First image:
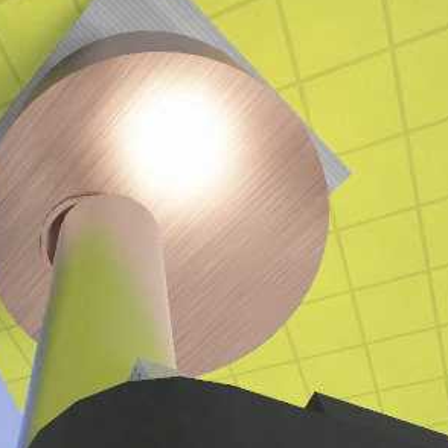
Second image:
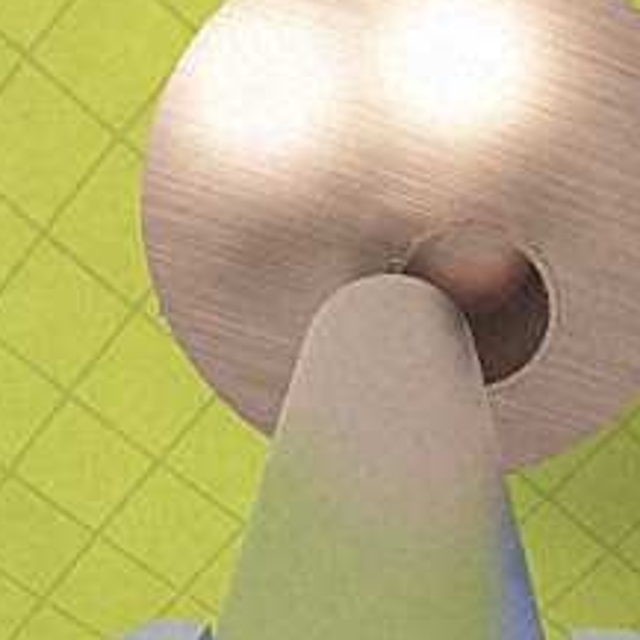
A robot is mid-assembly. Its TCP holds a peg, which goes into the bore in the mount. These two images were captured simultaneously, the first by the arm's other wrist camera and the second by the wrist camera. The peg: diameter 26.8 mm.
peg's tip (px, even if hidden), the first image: (110, 239)
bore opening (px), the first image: (93, 246)
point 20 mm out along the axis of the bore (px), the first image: (92, 274)
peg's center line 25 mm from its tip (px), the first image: (108, 284)
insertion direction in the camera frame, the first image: [-0.03, -0.52, 0.85]
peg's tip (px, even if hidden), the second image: (389, 353)
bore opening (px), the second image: (470, 312)
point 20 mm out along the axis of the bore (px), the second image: (472, 346)
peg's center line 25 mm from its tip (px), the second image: (387, 413)
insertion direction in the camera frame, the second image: [-0.05, -0.36, 0.93]
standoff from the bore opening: 24 mm
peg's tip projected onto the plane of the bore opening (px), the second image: (398, 312)
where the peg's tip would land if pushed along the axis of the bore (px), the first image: (110, 208)
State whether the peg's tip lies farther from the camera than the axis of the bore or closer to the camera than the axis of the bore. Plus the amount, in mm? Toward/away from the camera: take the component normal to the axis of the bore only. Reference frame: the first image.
12 mm closer
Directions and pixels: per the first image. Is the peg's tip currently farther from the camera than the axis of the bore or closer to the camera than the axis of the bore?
closer
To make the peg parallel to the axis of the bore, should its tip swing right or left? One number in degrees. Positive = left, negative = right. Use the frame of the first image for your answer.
+1
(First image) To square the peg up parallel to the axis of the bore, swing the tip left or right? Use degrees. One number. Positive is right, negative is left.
-1
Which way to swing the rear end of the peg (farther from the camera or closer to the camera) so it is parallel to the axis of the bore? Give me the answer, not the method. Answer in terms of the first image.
closer
